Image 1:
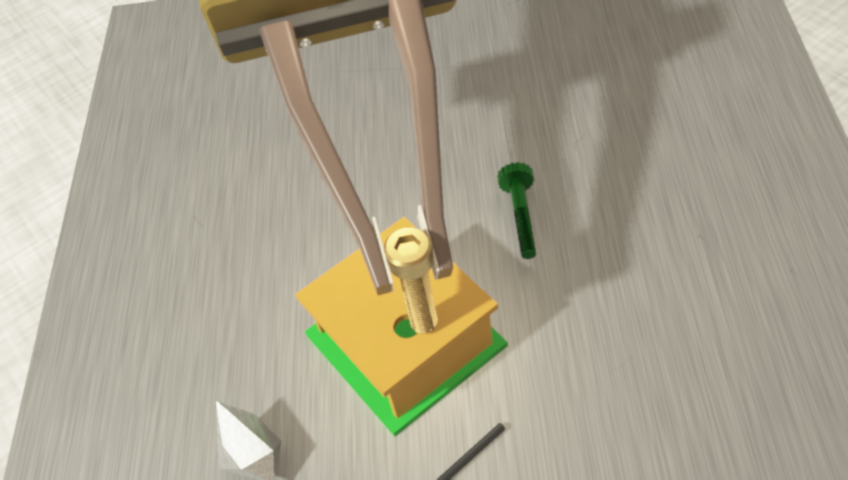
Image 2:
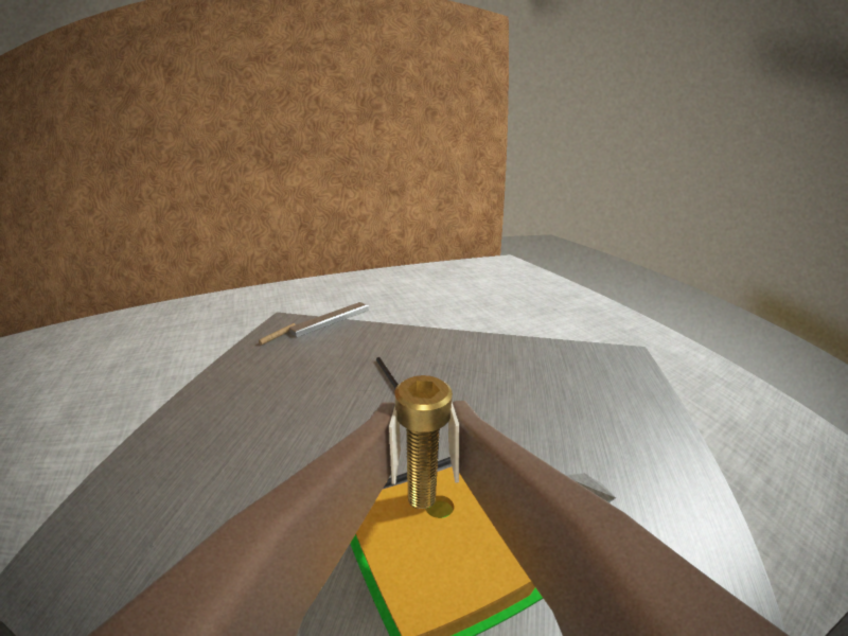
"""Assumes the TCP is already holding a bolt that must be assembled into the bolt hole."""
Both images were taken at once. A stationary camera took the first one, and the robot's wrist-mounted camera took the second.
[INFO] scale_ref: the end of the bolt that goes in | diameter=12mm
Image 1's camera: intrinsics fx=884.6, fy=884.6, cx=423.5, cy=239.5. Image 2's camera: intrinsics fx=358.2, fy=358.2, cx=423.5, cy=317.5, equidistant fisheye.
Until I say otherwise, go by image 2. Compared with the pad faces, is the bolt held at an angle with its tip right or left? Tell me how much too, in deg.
Left, 2 deg
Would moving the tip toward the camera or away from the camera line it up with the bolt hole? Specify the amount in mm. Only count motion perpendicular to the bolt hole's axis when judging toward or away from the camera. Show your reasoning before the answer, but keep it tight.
Image 2: tip at (421, 499), bolt hole at (439, 506)
Image 1: tip at (424, 322), bolt hole at (407, 326)
Let g be the gap along the axis, d the offset away from image 2's camera, and s the offset to the right in image 2
s ≈ -7.6 mm
In image 2 it looks 2.7 mm out along the axis: 0.58 g + 0.81 d + 0.03 s = 2.7
In image 1 it looks -0.5 mm out along the axis: 0.52 g - 0.85 d + 0.02 s = -0.5
Solving: g = 2.4 mm, d = 1.9 mm
Answer: Toward, 1.9 mm
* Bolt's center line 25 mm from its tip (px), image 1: (417, 291)
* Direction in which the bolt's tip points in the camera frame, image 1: [0.11, 0.58, 0.80]
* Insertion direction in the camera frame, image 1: [0.11, 0.58, 0.80]
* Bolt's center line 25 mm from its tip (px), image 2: (422, 460)
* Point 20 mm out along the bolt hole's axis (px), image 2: (441, 477)
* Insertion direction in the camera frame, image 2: [-0.01, 0.91, 0.41]
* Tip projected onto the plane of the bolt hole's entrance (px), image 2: (421, 502)
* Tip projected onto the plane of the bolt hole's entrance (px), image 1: (424, 325)
